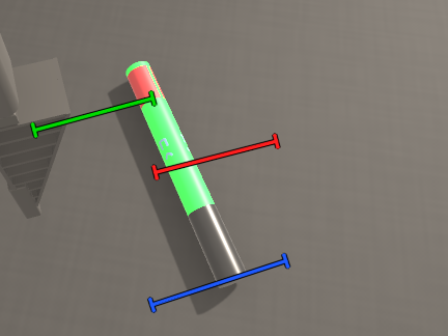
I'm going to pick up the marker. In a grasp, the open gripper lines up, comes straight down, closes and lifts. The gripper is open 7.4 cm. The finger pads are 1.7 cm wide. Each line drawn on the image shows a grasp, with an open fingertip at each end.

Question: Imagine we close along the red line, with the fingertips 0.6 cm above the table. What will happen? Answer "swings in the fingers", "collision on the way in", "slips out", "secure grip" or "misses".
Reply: secure grip
